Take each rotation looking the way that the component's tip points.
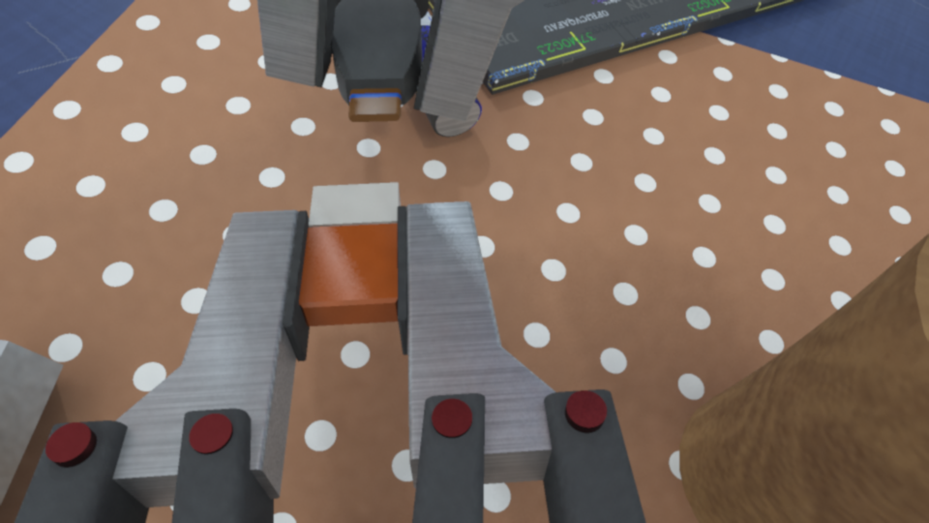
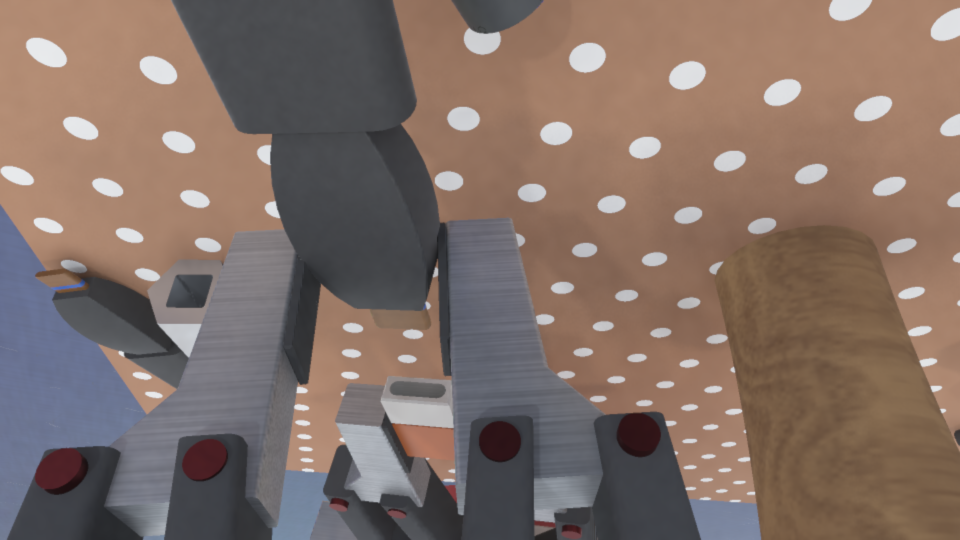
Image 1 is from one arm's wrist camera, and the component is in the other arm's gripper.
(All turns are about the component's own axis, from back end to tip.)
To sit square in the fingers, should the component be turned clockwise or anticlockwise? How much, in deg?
anticlockwise, 12°
